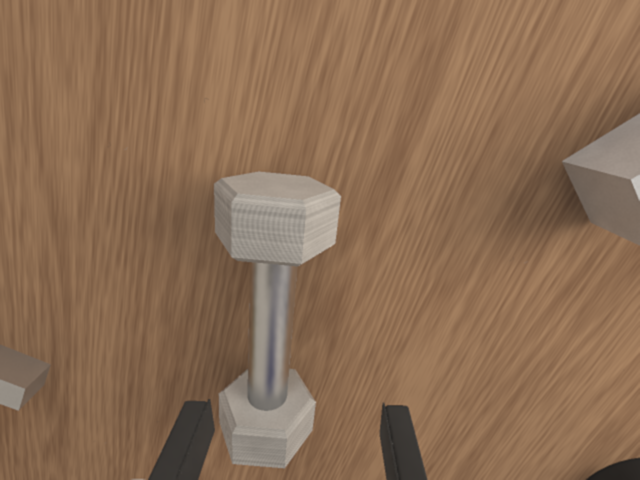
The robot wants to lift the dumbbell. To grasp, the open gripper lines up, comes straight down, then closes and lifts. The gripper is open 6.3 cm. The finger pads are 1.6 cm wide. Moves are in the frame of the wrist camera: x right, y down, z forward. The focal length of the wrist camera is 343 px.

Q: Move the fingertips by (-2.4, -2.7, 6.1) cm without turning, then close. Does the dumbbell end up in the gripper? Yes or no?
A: Yes

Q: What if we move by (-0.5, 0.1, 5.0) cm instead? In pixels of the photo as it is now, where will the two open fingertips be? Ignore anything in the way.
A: (232, 367) and (353, 370)

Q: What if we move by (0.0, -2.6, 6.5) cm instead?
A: (248, 309) and (360, 311)
